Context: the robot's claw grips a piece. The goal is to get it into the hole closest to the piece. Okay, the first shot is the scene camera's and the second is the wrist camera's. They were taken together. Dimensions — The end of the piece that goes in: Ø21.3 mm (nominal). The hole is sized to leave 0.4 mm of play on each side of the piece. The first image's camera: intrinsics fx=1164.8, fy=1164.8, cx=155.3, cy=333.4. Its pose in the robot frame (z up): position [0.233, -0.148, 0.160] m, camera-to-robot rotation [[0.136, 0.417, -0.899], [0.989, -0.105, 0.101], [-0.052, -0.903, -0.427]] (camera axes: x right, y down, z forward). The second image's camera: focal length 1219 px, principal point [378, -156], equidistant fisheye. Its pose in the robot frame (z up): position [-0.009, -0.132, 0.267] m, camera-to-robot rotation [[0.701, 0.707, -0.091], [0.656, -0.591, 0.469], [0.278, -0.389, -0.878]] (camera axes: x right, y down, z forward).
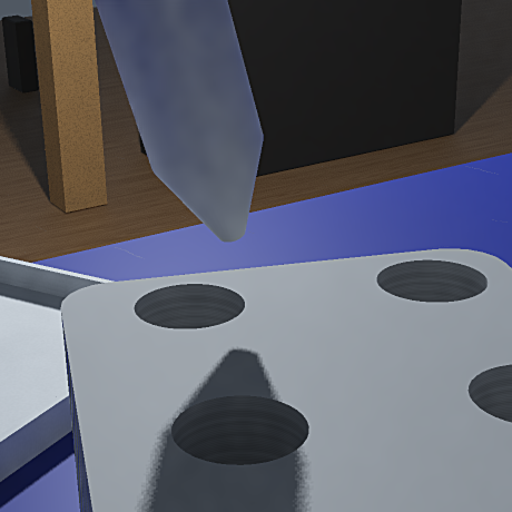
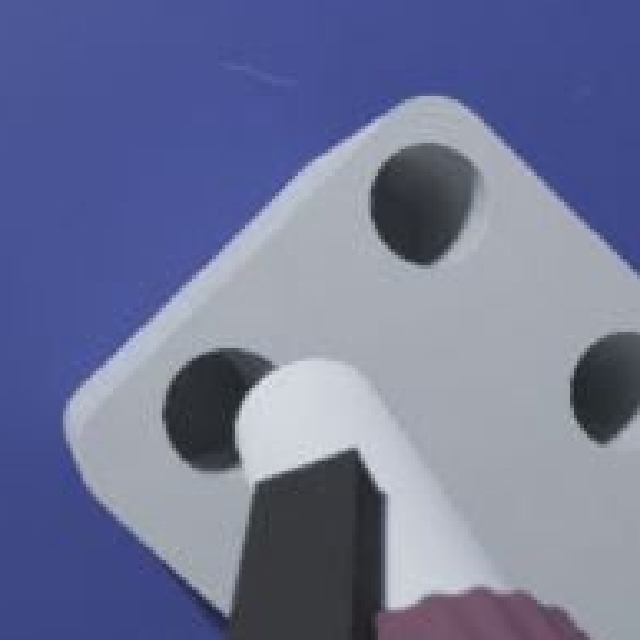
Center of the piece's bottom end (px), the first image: [232, 233]
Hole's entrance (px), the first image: [189, 305]
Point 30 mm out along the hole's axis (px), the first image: [183, 159]
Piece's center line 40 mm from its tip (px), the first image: [175, 47]
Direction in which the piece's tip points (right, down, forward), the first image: [0.28, 0.75, 0.59]
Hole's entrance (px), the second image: [230, 413]
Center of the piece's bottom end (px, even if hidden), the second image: [292, 384]
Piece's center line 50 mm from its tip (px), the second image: [360, 527]
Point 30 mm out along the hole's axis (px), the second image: [266, 425]
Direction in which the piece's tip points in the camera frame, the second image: [-0.22, 0.09, 0.97]
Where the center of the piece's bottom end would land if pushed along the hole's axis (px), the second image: [273, 381]
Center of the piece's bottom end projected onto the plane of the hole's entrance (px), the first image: [233, 303]
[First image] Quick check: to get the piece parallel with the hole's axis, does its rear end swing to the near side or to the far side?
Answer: Far side
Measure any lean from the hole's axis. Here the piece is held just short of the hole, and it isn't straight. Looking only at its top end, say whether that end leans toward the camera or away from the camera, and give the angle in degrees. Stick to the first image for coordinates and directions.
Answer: Toward the camera, 13°
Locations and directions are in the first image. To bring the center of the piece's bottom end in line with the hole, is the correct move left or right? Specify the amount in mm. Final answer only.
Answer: Left, 8.8 mm
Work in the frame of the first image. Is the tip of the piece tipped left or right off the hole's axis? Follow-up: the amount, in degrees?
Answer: Right, 13 degrees
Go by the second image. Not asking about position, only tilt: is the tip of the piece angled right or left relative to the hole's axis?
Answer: Right
